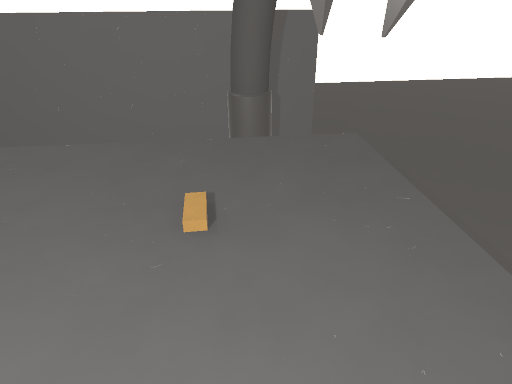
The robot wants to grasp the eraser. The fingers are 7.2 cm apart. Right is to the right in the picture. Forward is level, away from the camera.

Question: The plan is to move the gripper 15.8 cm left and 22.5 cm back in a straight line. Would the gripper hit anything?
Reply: No.
